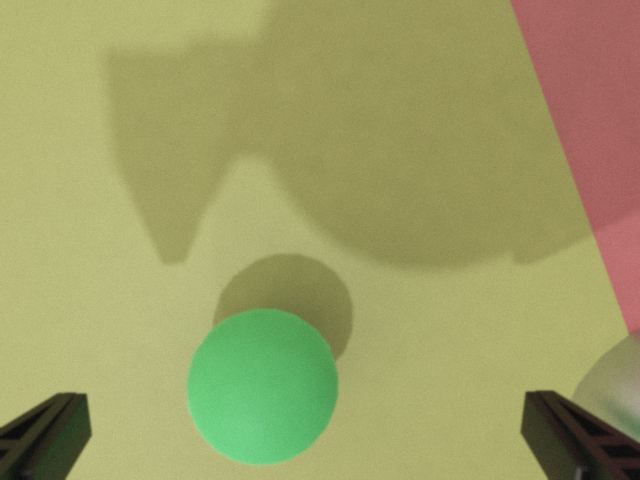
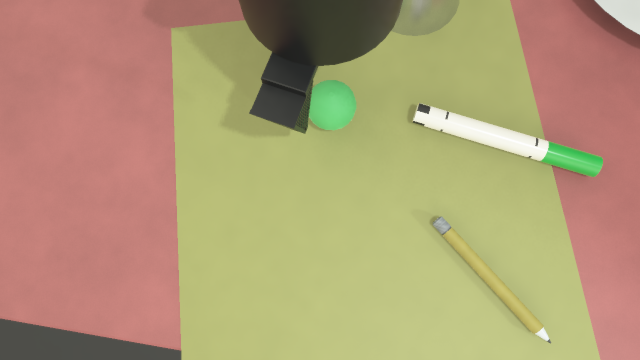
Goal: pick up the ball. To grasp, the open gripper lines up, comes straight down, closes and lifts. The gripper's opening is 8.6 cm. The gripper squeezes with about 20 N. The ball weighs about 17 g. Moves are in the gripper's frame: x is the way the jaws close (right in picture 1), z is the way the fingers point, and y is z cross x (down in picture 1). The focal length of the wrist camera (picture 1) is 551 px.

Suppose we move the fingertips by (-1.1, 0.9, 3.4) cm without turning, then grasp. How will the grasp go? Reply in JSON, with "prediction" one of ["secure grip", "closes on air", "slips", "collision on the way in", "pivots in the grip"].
{"prediction": "secure grip"}
